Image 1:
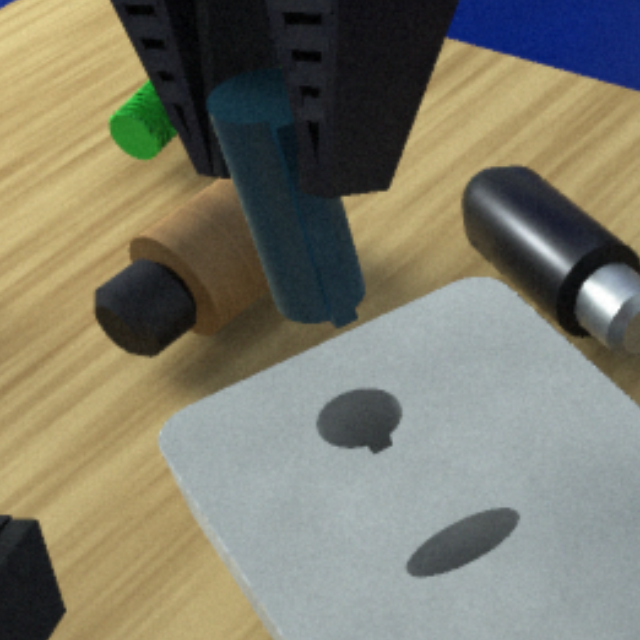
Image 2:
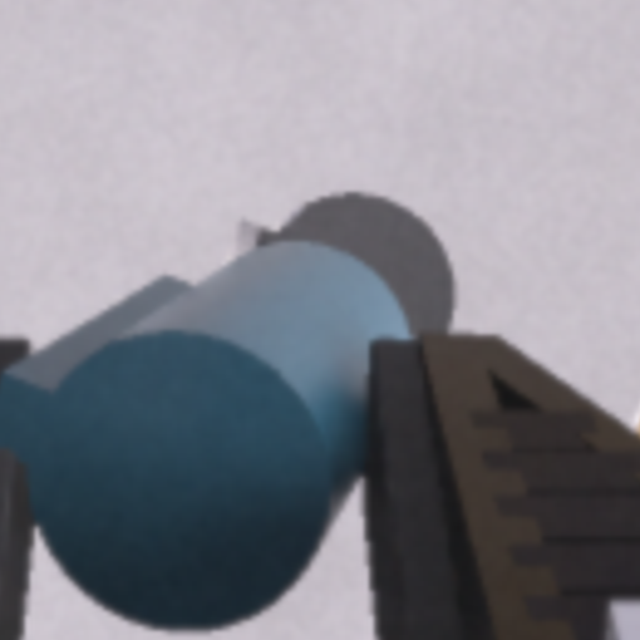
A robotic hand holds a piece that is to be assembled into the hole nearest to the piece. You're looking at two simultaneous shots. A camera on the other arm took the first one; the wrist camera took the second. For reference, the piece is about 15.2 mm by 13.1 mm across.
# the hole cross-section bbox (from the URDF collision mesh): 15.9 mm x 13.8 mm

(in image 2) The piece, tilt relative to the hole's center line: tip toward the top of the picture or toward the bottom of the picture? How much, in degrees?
0°

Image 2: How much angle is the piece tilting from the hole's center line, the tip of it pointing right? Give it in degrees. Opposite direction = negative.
0

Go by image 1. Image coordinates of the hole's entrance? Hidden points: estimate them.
[359, 417]

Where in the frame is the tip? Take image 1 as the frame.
[320, 294]

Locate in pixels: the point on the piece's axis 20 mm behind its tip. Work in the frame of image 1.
[283, 174]

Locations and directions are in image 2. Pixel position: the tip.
[296, 356]

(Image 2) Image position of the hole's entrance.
[353, 293]

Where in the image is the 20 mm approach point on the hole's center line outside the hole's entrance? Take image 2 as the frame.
[309, 342]

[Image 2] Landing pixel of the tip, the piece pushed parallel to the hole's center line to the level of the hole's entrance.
[353, 293]

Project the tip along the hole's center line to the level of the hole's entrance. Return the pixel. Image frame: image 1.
[359, 417]

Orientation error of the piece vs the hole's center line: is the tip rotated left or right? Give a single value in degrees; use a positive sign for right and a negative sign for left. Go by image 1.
0
